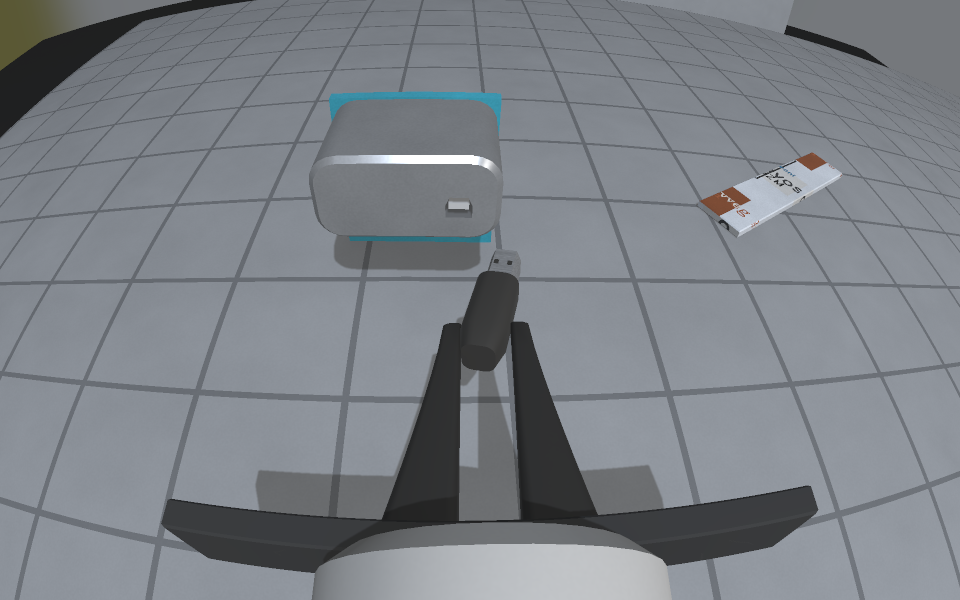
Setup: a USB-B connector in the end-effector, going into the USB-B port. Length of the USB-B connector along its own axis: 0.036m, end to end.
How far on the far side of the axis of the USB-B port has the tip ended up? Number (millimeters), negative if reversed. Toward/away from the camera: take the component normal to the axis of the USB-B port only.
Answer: -0.3

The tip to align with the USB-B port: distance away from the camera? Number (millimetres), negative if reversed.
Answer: +0.3

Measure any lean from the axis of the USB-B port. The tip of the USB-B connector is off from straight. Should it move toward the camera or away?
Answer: toward

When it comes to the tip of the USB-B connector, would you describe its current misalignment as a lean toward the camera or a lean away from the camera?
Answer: Away

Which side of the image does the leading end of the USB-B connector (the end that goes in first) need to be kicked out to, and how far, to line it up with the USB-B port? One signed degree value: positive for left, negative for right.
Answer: 13°

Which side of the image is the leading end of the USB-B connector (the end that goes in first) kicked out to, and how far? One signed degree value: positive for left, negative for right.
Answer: -13°

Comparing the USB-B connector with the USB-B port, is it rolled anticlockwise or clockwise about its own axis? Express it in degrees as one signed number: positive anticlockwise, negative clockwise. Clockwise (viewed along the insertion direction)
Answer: +4

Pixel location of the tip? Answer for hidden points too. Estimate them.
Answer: (506, 260)

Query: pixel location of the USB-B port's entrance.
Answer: (458, 207)

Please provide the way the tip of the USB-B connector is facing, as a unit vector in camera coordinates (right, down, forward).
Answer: [0.21, -0.65, 0.73]

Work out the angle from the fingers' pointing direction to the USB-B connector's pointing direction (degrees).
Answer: 13 deg

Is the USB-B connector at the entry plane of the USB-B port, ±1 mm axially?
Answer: No

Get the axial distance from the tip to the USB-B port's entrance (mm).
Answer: 24.7 mm

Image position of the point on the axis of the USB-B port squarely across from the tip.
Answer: (457, 262)

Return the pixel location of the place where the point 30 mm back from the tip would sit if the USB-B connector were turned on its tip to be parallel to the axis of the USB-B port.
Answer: (513, 348)

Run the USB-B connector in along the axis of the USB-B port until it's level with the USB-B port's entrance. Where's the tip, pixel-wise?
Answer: (501, 205)
